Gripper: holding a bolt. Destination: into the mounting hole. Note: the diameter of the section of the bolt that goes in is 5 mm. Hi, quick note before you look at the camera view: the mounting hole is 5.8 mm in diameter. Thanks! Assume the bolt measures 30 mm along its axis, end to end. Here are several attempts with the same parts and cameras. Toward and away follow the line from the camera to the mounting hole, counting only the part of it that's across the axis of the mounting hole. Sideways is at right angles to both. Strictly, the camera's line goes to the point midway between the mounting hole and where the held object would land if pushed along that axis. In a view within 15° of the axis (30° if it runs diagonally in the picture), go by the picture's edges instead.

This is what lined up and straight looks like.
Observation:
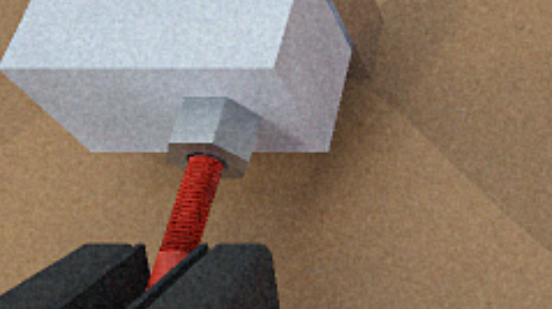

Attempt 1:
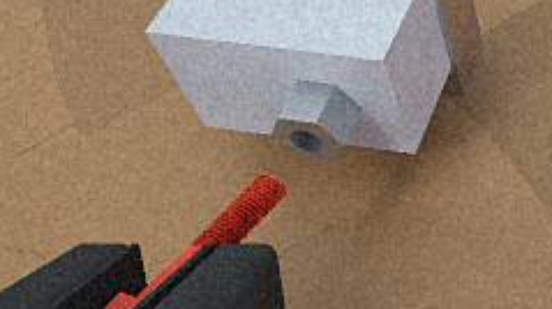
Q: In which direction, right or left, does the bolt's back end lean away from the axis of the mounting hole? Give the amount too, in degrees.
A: Left, 14.8°
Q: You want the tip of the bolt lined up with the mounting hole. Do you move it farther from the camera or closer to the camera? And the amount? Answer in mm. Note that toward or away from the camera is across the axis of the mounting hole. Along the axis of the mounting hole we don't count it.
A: Farther, 0.3 mm
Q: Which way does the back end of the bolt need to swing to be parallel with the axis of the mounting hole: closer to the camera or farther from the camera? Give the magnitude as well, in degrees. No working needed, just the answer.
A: Farther, 1.8°
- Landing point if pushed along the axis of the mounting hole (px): (298, 136)

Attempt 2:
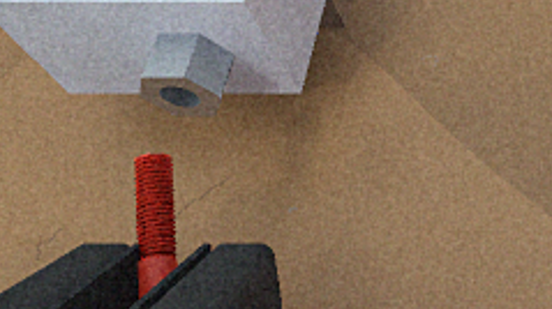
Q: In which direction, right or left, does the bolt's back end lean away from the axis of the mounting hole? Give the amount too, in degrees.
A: Right, 17.8°
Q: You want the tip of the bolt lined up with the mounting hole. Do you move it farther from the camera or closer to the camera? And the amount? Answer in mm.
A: Farther, 1.5 mm
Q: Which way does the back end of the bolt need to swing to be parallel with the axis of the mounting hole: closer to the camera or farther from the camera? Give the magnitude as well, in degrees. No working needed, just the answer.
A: Closer, 3.8°
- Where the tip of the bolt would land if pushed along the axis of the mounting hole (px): (177, 91)

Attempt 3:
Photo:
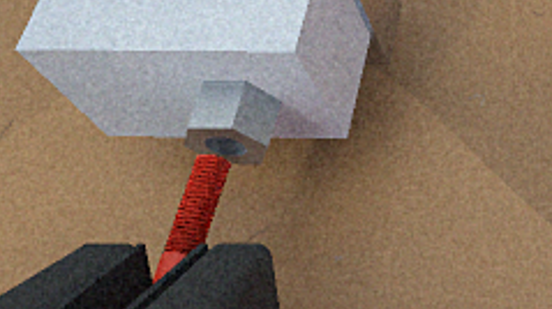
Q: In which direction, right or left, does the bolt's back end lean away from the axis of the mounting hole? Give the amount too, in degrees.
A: Left, 1.1°
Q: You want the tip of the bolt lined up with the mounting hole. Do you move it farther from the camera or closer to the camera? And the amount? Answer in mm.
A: Closer, 2.8 mm
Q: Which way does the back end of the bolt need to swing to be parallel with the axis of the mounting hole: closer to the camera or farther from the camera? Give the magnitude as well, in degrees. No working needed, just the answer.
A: Closer, 3.1°
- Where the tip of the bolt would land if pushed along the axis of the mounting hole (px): (216, 152)

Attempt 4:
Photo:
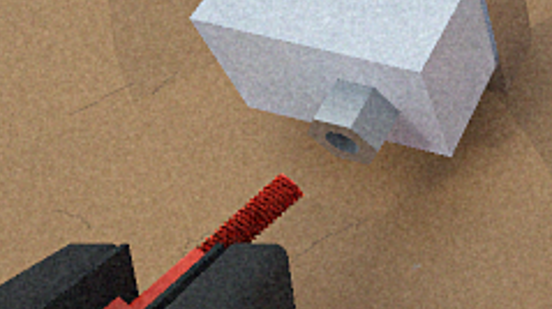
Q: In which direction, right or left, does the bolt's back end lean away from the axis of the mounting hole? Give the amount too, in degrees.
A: Left, 17.3°
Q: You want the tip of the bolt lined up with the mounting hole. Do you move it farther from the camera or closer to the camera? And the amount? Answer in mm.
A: Farther, 2.4 mm
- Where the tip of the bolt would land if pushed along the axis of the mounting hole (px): (326, 127)
